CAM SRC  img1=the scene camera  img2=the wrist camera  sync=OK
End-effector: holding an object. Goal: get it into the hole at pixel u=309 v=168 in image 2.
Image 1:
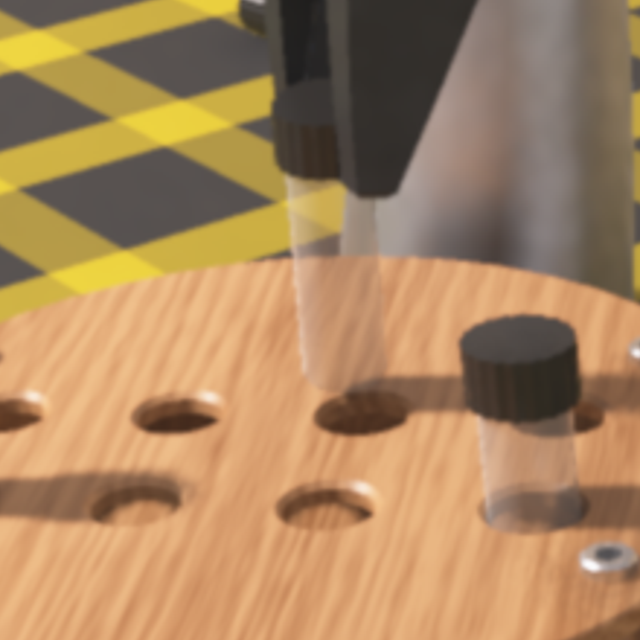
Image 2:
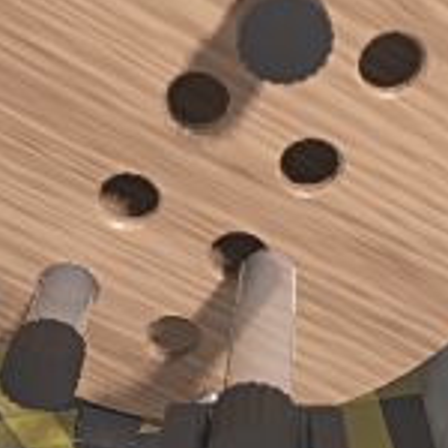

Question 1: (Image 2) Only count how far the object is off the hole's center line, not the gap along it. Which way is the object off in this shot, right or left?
It's off to the left.

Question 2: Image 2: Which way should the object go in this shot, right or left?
It should go right.

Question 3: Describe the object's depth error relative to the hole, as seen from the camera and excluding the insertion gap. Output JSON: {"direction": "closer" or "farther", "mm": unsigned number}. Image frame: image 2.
{"direction": "farther", "mm": 19.8}

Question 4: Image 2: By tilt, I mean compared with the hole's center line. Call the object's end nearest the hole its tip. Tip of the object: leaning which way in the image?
Right

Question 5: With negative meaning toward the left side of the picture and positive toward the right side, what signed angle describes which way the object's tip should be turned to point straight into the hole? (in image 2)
-6.2°

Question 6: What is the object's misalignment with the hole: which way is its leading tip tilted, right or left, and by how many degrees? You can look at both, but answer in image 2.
Right, 6.2 degrees
